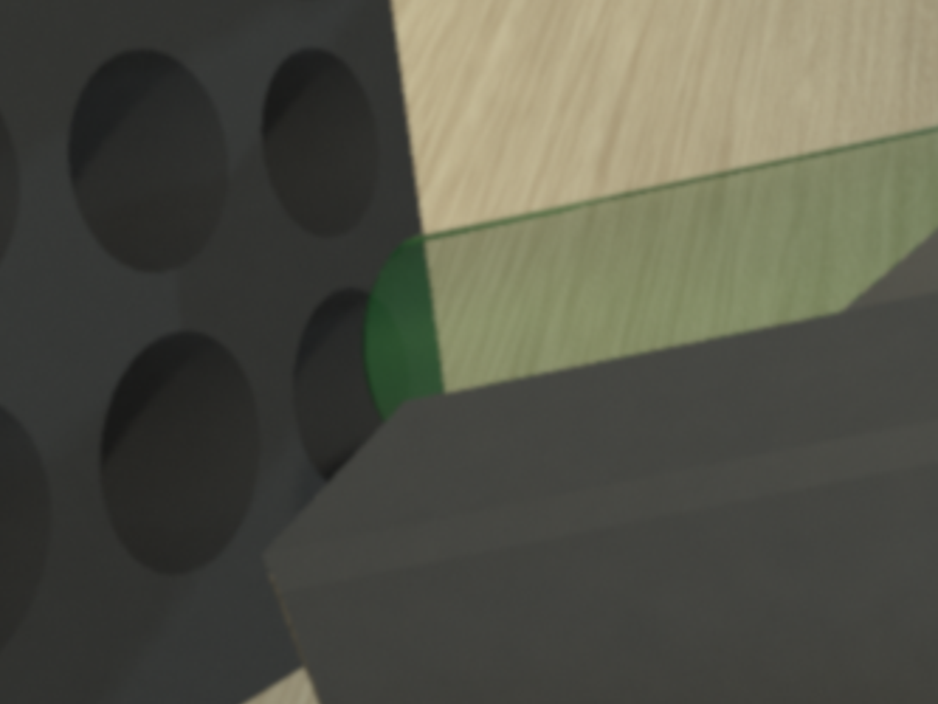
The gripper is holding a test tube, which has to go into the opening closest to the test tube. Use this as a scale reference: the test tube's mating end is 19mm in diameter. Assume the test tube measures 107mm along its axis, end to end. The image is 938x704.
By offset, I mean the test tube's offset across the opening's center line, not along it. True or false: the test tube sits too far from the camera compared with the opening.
False
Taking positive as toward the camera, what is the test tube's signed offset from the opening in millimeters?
+2 mm
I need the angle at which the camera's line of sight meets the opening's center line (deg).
54.2°
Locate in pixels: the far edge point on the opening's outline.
(259, 431)
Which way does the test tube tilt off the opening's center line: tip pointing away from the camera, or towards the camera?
Away
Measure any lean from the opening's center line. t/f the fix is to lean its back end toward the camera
false
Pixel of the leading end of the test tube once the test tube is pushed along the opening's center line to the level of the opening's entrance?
(166, 401)
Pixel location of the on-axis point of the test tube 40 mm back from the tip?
(847, 255)
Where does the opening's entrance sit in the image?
(185, 449)
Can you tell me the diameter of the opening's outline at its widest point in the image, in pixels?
244 px
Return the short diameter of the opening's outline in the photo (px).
159 px
